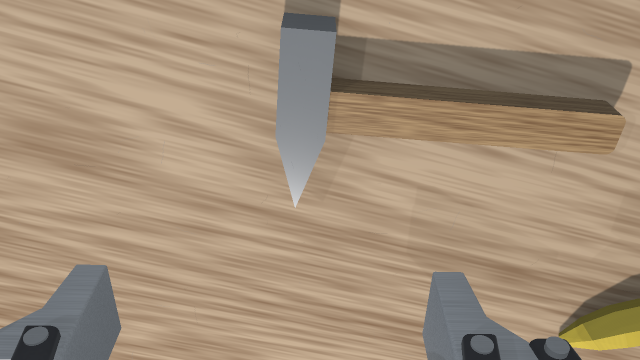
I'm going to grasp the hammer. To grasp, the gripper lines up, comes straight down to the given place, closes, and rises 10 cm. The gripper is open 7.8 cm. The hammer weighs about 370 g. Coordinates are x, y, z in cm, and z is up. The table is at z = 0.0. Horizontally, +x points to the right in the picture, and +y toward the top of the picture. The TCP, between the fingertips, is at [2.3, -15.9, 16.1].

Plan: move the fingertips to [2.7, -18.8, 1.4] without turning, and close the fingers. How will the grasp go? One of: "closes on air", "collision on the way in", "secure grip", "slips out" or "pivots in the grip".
collision on the way in

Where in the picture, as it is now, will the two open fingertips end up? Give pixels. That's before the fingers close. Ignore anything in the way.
[225, 132] and [380, 136]

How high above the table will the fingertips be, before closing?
1.4 cm

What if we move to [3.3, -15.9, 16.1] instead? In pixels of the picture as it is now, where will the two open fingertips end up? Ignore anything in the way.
[154, 298] and [467, 304]

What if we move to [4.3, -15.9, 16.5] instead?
[189, 307] and [507, 313]
